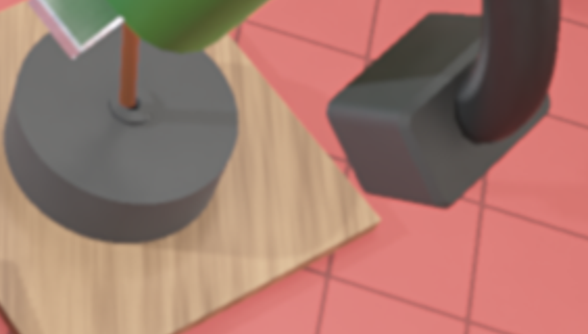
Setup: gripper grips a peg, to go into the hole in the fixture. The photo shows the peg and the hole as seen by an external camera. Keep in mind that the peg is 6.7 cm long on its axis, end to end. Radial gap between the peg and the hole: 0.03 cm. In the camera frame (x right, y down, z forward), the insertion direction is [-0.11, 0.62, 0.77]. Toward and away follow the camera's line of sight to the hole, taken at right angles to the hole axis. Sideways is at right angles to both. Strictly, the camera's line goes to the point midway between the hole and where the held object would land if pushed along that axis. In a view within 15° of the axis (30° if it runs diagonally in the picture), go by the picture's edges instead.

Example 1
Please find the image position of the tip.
(127, 101)

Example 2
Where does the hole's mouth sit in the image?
(132, 103)

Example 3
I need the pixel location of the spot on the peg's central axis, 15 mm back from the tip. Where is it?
(129, 64)

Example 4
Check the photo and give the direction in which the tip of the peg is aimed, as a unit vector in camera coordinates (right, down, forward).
[0.06, 0.67, 0.74]

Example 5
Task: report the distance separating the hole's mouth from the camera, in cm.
46.6 cm

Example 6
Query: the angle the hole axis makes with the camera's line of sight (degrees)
36°

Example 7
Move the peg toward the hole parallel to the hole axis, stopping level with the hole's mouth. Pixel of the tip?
(124, 108)

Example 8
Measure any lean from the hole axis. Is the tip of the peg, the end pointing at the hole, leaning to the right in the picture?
Yes

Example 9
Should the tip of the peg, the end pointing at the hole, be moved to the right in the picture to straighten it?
No

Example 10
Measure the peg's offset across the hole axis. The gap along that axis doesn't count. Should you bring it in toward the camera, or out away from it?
Out away from it

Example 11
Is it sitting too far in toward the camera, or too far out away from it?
Too far in toward the camera
